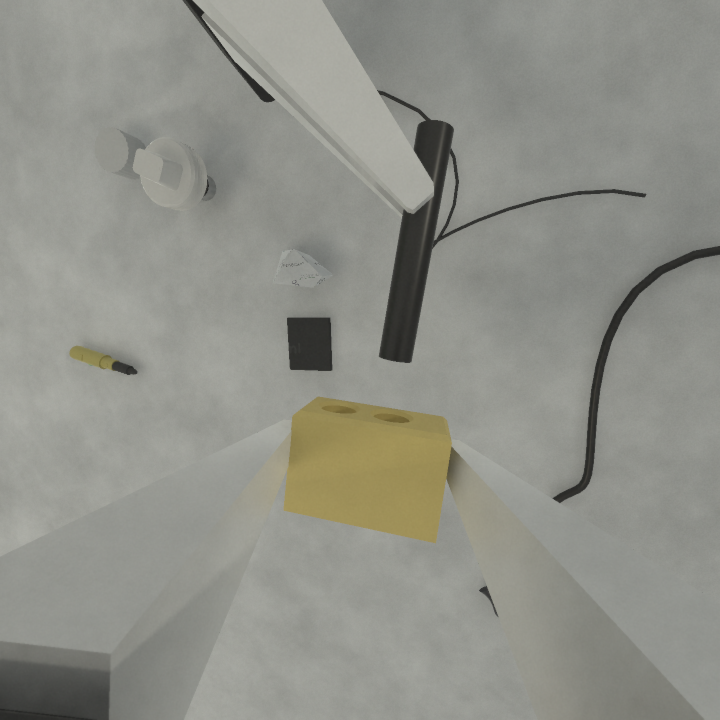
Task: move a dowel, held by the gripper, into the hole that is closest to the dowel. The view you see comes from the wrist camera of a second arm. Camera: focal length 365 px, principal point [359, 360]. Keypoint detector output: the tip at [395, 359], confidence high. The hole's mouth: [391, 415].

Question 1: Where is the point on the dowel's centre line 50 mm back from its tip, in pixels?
[419, 222]
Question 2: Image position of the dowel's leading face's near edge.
[394, 361]
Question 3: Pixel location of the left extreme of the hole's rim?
[373, 412]
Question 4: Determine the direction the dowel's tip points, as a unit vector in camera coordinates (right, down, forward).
[-0.16, 0.97, 0.16]
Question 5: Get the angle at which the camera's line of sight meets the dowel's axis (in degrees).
82°
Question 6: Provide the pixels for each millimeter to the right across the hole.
2.6
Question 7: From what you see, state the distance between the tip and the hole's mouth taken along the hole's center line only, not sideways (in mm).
22 mm
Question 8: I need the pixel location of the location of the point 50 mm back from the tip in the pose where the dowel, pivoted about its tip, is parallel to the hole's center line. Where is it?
[413, 222]
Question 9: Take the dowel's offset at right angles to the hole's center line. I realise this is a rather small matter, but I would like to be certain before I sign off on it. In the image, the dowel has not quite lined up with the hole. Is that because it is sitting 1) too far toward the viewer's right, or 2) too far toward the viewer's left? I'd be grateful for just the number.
2
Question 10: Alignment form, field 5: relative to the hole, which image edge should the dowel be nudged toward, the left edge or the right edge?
Right edge
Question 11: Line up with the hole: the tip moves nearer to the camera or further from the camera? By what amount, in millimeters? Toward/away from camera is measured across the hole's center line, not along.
0 mm
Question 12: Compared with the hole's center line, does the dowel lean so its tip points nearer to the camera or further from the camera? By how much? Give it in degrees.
Further, 1°
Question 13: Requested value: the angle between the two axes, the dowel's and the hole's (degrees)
3°
